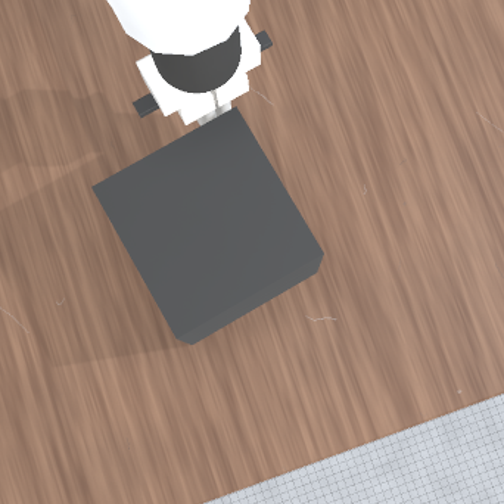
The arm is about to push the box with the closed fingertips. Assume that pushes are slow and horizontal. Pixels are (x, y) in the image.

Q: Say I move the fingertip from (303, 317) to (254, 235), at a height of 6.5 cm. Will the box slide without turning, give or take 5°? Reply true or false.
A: false
